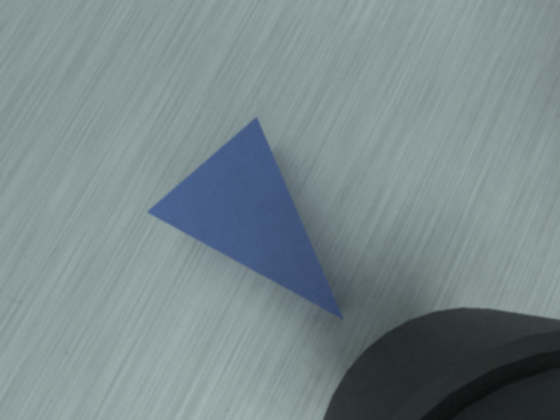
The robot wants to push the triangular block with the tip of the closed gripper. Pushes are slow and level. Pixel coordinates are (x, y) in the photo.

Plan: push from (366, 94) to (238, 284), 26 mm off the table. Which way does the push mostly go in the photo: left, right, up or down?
down

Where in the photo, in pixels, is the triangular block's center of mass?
(256, 221)

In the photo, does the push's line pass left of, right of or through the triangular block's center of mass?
Right of it

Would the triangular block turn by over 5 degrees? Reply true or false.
true
